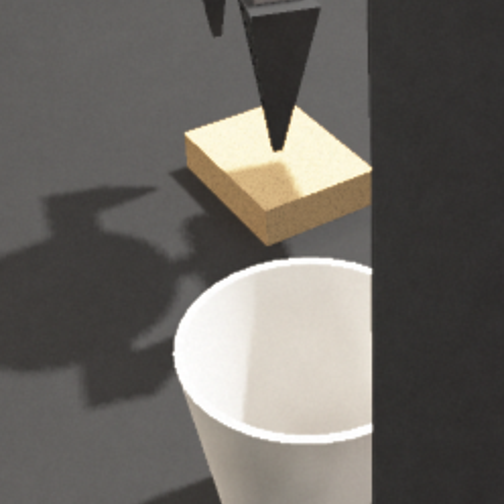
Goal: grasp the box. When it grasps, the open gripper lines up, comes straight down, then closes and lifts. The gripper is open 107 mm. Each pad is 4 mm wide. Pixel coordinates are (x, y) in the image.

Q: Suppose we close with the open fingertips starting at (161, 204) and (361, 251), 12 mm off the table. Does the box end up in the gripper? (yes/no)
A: no
